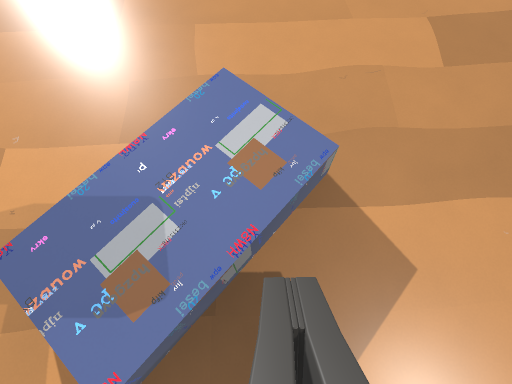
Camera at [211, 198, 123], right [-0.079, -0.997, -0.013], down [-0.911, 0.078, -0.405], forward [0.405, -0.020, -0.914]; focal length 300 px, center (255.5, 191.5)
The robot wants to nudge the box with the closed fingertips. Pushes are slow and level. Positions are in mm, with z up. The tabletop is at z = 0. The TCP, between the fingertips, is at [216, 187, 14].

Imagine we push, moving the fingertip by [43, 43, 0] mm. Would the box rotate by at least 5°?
No.

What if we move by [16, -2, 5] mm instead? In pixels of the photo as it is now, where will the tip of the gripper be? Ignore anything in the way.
[291, 253]

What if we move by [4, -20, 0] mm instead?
[344, 286]

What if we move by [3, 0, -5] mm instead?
[286, 295]
